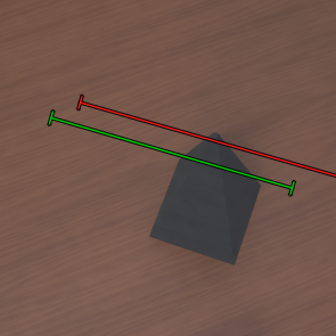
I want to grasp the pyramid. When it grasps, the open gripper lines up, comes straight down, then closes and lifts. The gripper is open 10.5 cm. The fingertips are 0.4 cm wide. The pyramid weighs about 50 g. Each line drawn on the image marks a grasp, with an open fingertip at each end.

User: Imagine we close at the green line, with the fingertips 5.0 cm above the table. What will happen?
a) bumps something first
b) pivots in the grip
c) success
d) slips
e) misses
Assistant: c
